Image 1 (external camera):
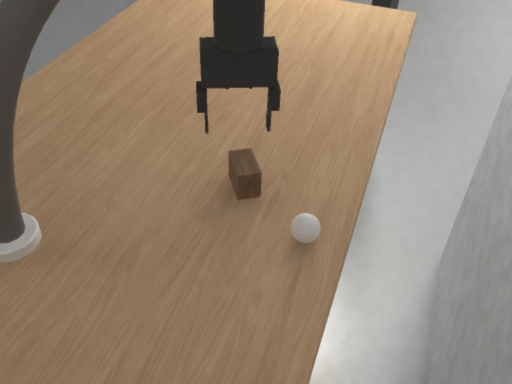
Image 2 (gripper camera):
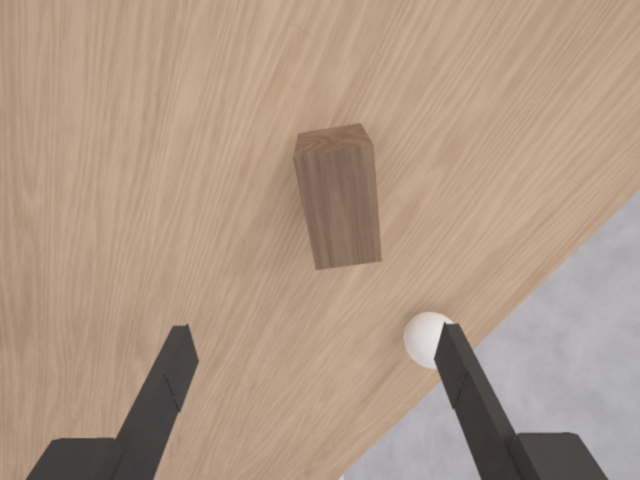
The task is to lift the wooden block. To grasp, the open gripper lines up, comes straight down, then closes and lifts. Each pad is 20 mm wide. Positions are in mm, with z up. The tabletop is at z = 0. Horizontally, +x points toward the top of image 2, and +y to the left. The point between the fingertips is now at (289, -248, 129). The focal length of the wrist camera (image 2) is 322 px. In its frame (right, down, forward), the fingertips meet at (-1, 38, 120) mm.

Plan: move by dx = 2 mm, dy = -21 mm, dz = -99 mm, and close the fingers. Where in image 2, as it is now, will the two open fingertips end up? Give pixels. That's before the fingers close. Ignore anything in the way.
(277, 216) and (421, 216)

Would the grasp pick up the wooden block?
Yes
